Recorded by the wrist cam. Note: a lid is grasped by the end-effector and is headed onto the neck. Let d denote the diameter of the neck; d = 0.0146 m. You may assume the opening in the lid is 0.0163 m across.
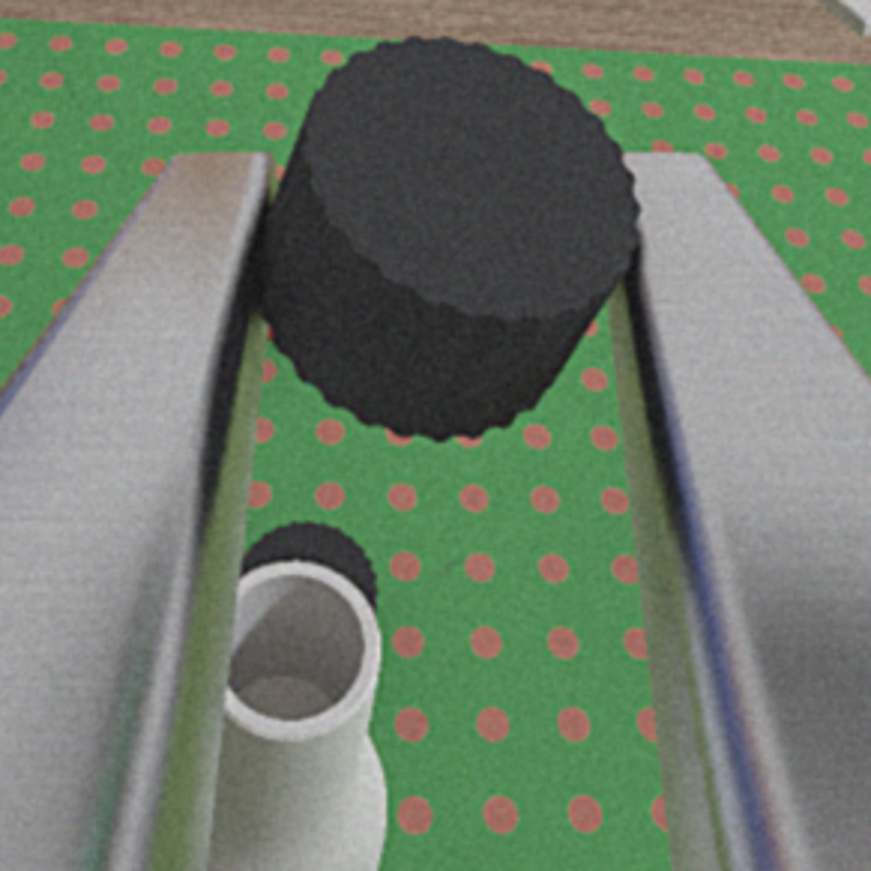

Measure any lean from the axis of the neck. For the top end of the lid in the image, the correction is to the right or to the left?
left

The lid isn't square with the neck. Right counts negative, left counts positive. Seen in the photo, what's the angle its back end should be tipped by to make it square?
11°

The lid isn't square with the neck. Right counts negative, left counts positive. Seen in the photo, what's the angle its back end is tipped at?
-11°

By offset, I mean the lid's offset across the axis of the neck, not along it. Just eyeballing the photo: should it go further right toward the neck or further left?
It should go further left.

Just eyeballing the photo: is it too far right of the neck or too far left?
It's too far right.

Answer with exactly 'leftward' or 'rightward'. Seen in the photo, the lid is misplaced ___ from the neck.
rightward

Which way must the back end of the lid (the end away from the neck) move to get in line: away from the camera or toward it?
Away from the camera

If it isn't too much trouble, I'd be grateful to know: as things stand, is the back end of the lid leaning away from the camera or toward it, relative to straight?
Toward

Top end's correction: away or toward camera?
away
